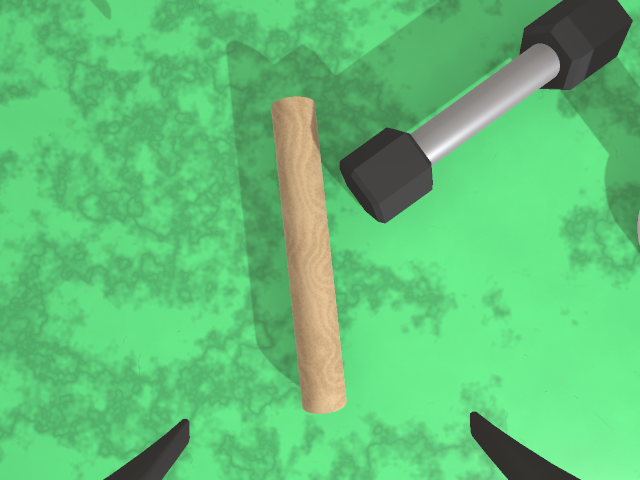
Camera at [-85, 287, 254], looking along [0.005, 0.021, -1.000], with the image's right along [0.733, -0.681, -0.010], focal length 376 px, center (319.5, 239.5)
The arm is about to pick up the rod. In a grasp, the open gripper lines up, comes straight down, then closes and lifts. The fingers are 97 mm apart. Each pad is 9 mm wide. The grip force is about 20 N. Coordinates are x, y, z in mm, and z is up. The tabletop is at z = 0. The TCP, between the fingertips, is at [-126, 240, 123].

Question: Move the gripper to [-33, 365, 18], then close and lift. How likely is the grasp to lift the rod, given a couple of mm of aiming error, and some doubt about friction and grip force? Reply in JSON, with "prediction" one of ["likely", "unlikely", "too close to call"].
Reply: {"prediction": "too close to call"}
